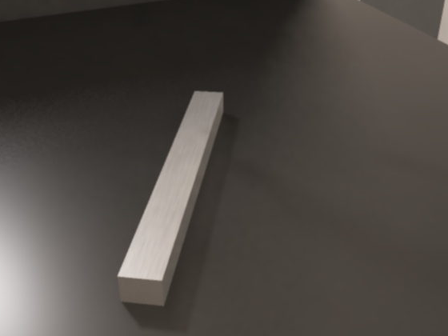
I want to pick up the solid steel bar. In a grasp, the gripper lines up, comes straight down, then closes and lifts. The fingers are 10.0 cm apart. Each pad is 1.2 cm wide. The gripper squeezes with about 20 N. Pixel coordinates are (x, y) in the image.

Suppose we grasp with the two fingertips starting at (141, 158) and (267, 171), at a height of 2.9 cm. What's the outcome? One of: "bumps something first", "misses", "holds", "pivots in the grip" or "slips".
misses
